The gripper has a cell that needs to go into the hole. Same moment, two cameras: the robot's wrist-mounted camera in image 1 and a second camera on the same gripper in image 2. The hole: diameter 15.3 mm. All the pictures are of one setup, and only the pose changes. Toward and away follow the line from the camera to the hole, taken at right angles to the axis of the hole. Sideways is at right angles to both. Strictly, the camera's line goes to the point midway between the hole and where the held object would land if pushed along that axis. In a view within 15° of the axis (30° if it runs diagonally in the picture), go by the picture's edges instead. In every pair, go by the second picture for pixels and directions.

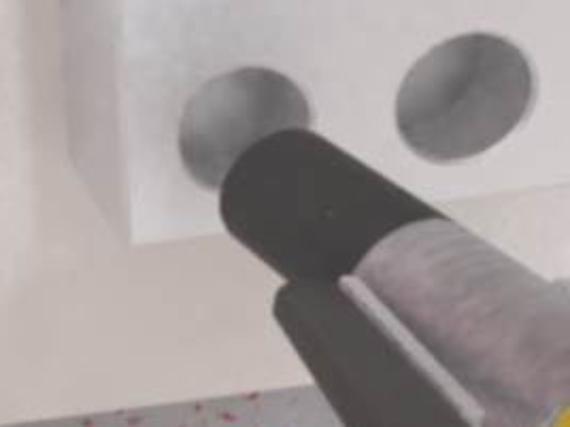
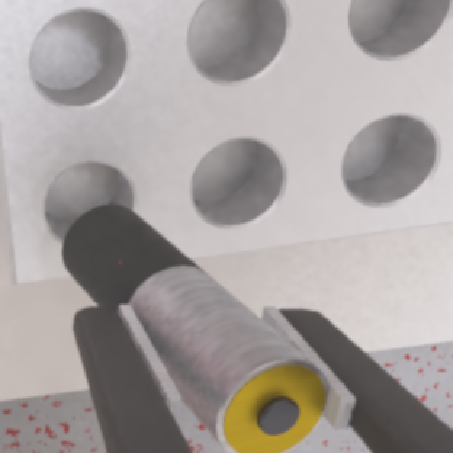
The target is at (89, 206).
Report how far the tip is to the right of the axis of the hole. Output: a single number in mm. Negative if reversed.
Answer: -1.3
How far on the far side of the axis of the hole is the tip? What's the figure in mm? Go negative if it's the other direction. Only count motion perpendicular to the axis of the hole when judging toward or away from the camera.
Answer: 2.1
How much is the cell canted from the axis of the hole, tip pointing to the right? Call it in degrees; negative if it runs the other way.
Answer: -8.5
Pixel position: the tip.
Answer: (102, 244)
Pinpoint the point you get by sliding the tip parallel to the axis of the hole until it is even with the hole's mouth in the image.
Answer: (88, 220)
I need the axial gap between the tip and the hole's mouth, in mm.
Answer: 11.5

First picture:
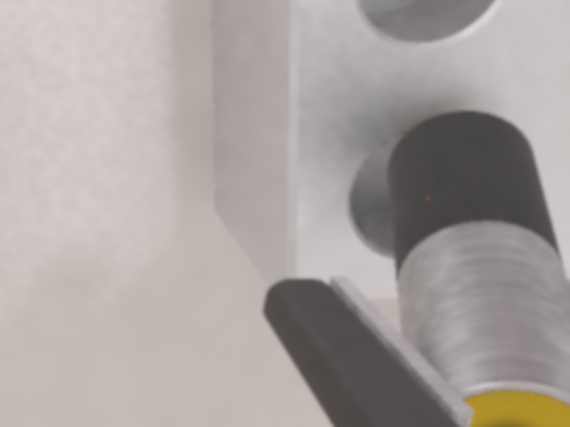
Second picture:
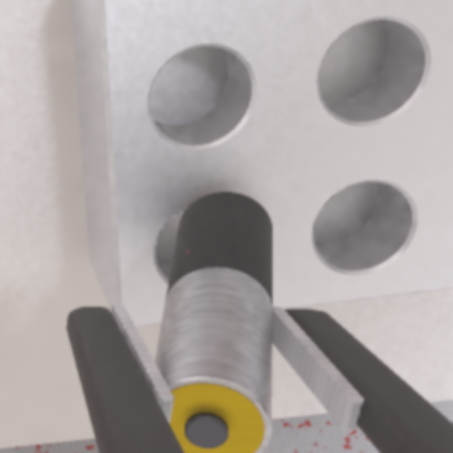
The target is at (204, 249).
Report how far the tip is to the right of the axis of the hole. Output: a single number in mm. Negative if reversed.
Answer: 2.0
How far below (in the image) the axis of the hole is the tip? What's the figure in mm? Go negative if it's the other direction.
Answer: -4.2
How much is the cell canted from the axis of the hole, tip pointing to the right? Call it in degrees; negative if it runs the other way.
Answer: 16.6
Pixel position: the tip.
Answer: (224, 231)
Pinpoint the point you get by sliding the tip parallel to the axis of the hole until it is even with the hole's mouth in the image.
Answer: (220, 225)
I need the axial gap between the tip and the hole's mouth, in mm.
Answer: 2.5

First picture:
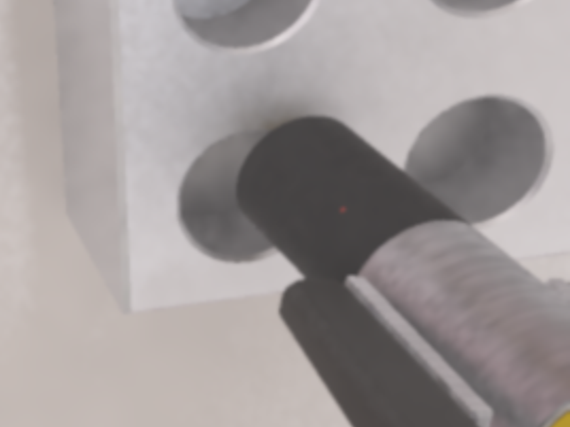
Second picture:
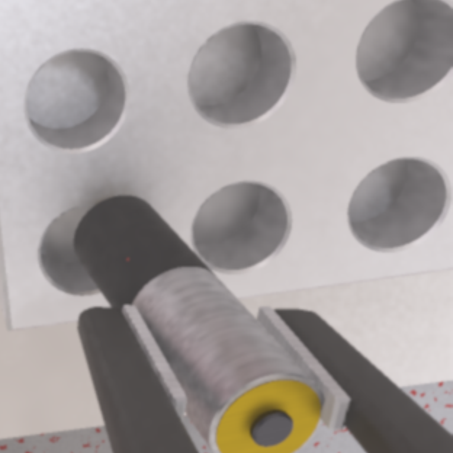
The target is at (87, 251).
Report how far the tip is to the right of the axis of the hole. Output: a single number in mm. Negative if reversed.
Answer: 5.2
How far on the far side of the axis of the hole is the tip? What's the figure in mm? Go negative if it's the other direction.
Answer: -1.5
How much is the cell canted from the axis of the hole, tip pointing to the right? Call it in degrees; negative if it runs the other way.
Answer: -4.3
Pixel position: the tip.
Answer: (115, 234)
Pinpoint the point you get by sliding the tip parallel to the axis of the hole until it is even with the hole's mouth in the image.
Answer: (111, 228)
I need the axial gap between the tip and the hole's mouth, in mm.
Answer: 2.8

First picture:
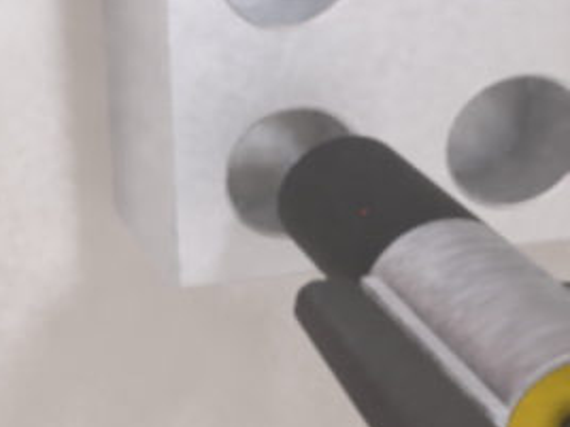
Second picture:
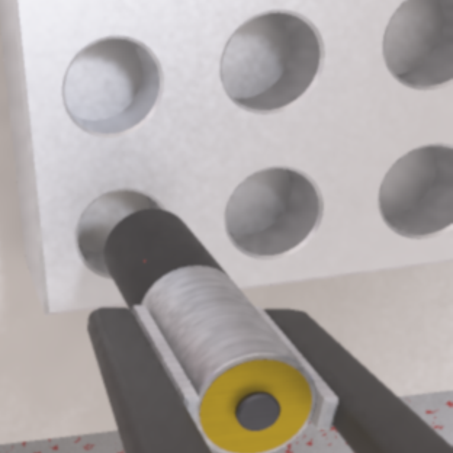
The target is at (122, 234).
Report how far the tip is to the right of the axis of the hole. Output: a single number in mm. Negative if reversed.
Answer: 2.2
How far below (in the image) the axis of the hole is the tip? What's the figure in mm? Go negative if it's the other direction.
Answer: -0.1
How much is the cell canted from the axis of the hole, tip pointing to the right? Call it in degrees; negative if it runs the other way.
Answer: -1.8
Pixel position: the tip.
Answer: (147, 249)
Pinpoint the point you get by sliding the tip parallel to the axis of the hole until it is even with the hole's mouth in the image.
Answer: (136, 234)
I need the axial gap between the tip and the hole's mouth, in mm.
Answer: 8.3

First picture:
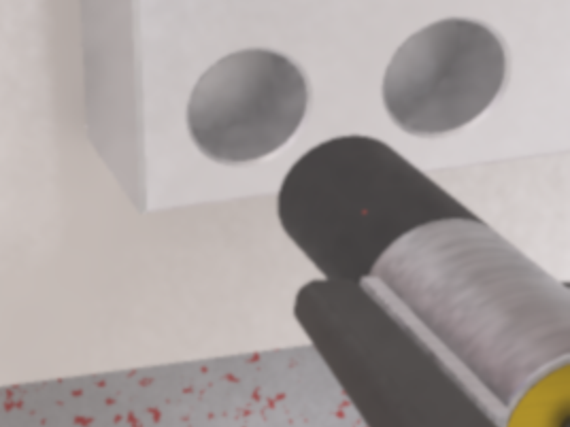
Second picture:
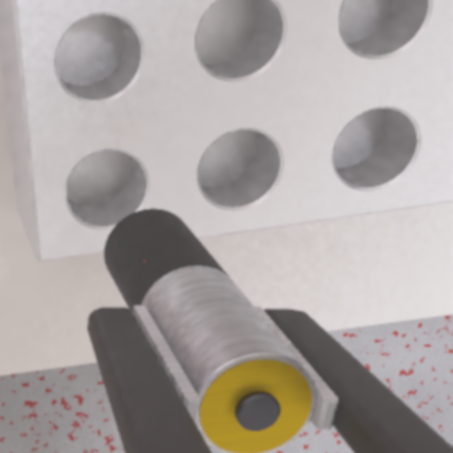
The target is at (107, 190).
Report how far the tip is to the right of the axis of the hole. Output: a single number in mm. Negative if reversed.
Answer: 0.0
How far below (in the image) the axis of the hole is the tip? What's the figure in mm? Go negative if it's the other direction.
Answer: 0.0
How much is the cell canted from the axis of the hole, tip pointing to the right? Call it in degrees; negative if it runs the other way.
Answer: 0.0
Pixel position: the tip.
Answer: (147, 249)
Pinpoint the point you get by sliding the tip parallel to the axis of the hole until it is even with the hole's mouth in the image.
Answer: (107, 190)
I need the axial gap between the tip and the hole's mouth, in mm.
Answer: 30.6

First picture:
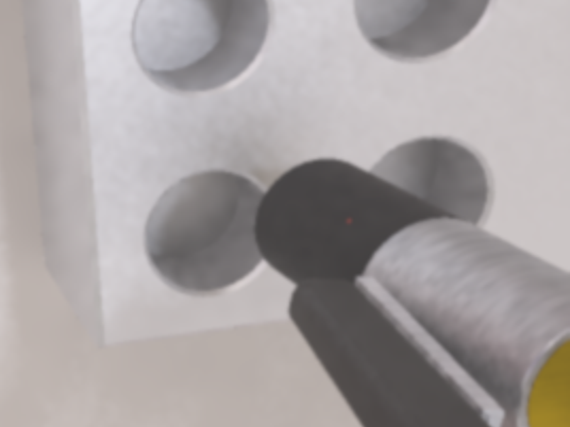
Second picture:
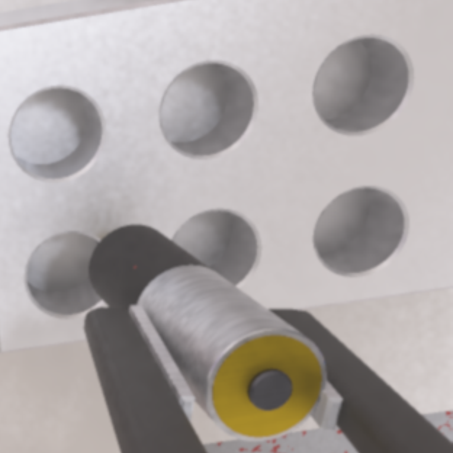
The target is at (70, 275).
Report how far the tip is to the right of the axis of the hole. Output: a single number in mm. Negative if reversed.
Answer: 7.6
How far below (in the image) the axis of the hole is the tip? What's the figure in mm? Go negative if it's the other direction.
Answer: -5.1
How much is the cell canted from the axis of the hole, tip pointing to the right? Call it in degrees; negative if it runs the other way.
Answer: -3.8
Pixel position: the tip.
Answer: (130, 265)
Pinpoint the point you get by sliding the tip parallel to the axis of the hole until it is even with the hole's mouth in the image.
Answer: (115, 247)
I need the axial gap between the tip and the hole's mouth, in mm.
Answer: 10.6
